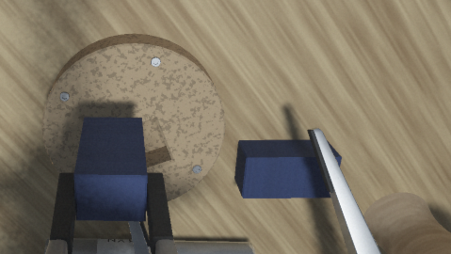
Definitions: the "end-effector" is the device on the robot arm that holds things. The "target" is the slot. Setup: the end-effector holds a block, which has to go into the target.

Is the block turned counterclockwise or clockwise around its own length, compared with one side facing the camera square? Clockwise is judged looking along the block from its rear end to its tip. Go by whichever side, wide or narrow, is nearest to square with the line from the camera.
Counterclockwise
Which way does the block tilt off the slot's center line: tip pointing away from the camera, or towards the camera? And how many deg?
0°
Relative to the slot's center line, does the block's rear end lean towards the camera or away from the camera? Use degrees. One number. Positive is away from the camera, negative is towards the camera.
0
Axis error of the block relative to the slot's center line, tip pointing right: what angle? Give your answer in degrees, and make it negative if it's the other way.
0
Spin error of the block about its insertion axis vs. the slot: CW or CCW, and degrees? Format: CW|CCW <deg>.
CW 22
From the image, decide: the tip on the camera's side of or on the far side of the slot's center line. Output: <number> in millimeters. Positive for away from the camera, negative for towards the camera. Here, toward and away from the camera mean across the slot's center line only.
-23.9
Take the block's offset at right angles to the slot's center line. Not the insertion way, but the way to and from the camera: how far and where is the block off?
23.9 mm too close to the camera
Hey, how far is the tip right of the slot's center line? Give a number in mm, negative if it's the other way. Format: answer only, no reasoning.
-11.4
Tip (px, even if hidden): (113, 136)
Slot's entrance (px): (135, 150)
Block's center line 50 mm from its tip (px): (110, 197)
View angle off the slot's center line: 29°
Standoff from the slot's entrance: 29.8 mm
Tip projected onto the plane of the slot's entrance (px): (114, 111)
